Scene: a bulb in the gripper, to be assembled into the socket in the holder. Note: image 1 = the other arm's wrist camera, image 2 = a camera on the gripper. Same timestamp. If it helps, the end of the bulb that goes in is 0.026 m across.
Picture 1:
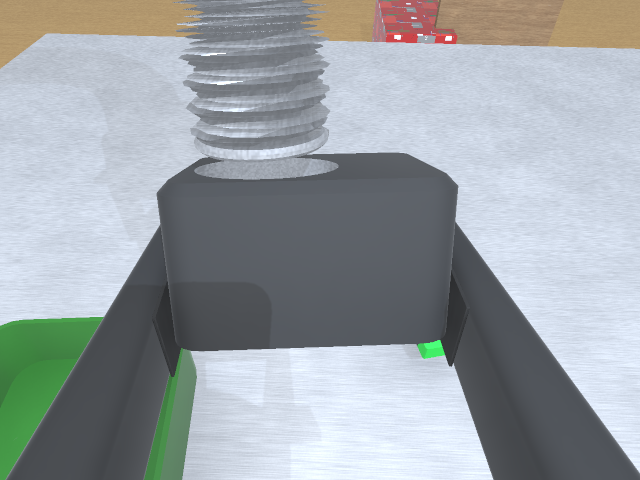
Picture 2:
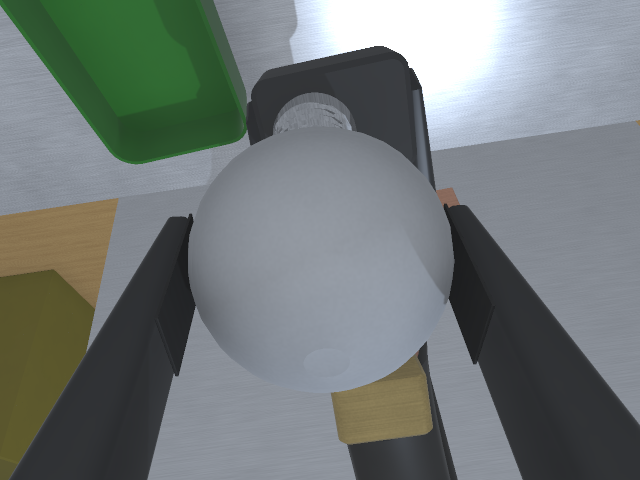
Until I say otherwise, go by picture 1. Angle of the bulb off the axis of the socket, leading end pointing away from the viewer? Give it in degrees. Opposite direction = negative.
+10

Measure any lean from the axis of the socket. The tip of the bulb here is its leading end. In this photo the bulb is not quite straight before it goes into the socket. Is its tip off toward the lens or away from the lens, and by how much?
Away from the lens, 10°
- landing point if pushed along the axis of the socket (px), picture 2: (312, 136)
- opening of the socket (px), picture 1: (267, 166)
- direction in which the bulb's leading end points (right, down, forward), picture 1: [0.03, 0.88, 0.48]
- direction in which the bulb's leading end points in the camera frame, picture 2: [-0.03, -0.62, 0.79]
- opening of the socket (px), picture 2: (314, 136)
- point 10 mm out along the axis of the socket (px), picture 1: (264, 112)

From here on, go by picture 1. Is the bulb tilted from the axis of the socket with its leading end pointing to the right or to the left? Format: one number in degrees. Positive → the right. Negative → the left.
+2

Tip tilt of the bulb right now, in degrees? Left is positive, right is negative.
-2°
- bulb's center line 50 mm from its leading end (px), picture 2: (318, 234)
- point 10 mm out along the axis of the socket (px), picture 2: (315, 144)
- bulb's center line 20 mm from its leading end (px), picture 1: (252, 24)
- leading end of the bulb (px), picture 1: (262, 142)
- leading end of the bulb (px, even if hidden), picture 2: (312, 139)
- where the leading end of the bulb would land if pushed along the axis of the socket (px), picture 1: (263, 166)
